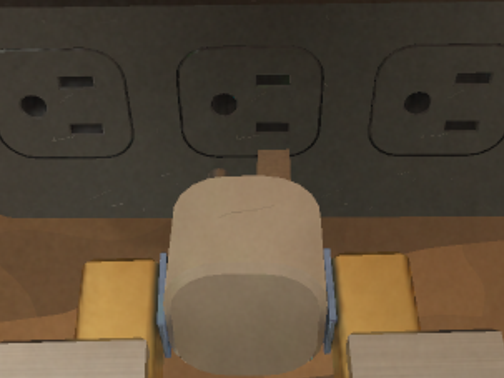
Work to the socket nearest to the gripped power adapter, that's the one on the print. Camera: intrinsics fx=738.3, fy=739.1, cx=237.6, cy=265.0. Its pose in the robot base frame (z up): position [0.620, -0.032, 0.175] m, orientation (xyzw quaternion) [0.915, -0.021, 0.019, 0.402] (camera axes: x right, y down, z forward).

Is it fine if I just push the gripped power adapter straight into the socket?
Yes. It's lined up and straight, so push it straight in.
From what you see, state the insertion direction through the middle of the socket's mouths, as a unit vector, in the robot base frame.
[0.07, 0.00, -1.00]
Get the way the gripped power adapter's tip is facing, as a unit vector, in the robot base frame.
[0.07, 0.01, -1.00]
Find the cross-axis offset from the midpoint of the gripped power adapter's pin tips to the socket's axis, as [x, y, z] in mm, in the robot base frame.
[0.3, 0.4, 0.0]
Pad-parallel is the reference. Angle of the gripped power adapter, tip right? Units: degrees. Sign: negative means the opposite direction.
1.8
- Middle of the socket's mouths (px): (250, 105)
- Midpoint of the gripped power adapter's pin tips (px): (247, 175)
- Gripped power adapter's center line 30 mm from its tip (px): (246, 287)
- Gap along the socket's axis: 23.7 mm
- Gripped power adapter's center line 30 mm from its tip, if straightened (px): (246, 286)
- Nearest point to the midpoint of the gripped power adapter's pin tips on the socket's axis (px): (249, 174)
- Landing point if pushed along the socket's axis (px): (248, 107)
